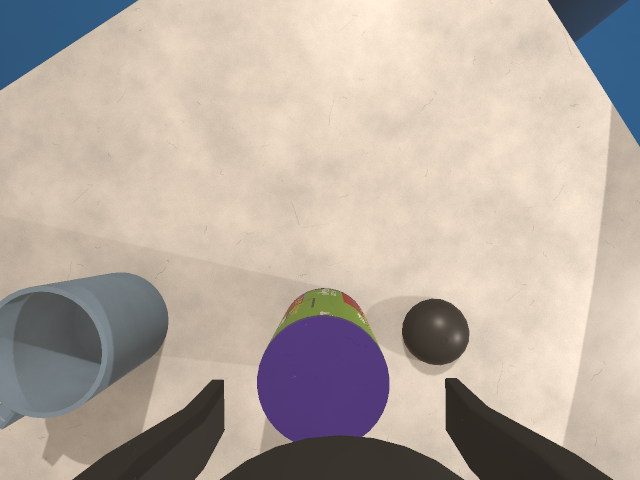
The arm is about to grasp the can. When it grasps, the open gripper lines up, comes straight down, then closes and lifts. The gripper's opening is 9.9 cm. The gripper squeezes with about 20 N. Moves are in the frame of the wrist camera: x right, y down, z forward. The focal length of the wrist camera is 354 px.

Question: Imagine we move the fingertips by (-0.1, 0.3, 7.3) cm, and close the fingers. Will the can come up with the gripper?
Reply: Yes.
